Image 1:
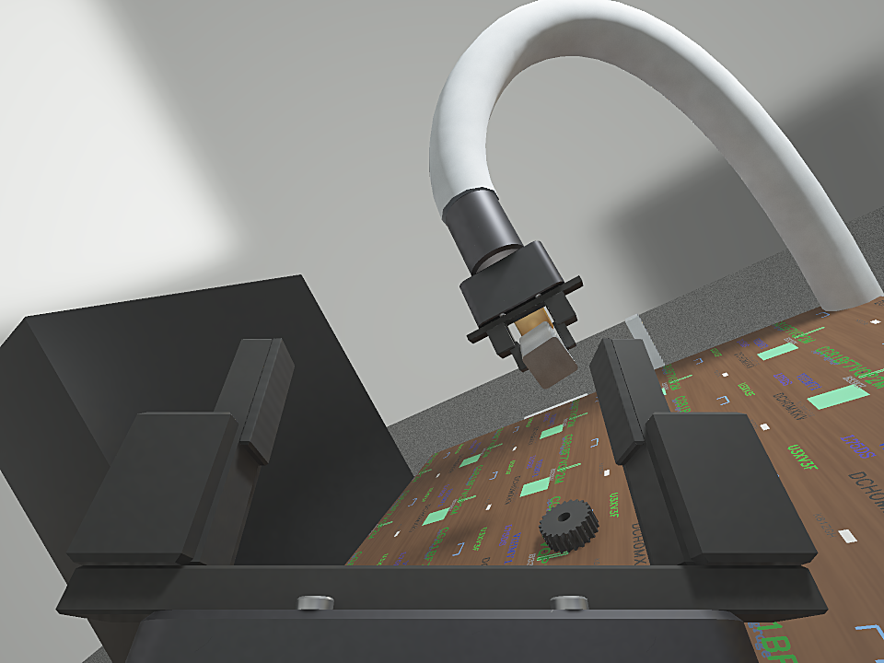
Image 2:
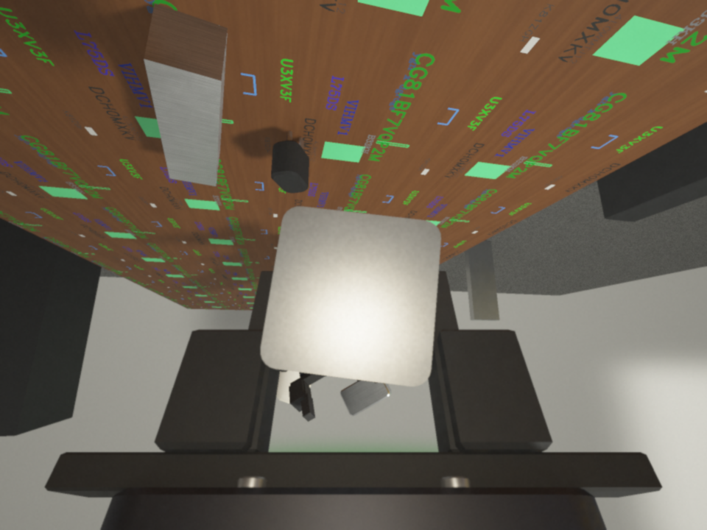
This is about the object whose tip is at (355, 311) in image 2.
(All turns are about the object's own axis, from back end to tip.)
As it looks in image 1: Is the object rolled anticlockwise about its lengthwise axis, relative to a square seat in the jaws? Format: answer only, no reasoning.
yes

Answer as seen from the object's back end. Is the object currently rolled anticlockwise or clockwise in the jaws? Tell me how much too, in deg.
7° clockwise

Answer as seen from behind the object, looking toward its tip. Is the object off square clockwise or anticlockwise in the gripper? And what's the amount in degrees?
7° clockwise

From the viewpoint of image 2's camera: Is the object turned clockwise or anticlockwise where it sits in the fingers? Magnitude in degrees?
7° clockwise
